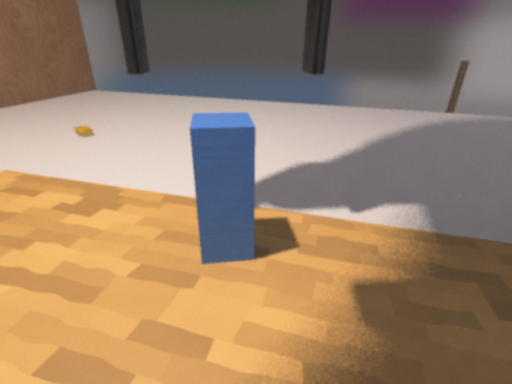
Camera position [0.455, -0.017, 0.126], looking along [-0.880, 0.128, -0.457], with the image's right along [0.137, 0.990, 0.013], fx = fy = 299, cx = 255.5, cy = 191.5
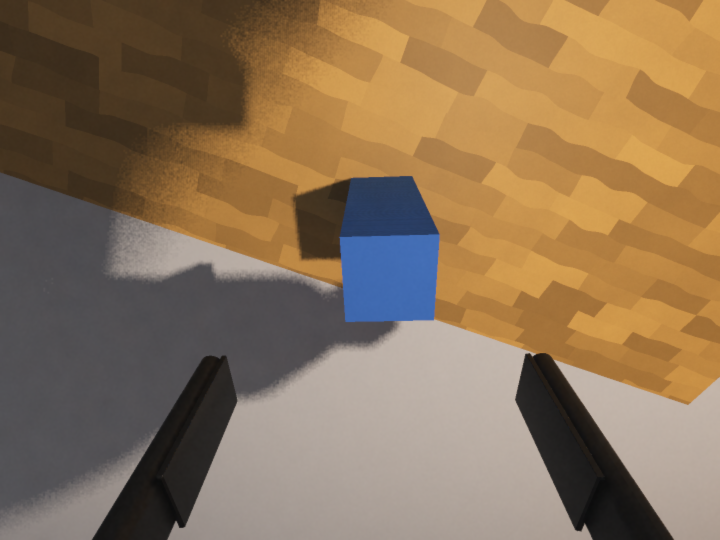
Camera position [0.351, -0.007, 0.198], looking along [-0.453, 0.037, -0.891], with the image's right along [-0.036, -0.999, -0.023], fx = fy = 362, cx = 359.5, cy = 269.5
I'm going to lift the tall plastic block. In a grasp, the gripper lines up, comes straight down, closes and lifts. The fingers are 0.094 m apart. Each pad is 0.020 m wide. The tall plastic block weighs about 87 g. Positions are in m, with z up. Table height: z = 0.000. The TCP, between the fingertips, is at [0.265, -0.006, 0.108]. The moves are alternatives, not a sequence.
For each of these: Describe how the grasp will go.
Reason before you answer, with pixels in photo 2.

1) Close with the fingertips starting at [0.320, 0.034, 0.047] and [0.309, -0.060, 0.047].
Open fingertips: [273, 171] and [498, 192]
Their height above the table: 0.047 m
Way in: clear.
The fingers overlap it by 0.039 m from their tips.
They meet a corner or a slope.
That's too steep for friction to hold.
Answer: It slips out as the fingers close.

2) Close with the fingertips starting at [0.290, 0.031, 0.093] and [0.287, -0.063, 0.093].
Open fingertips: [263, 292] and [544, 292]
Their height above the table: 0.093 m
Way in: clear.
Between the pads: nothing. They close 0.007 m short of it.
Answer: The fingers miss it, and close on air.
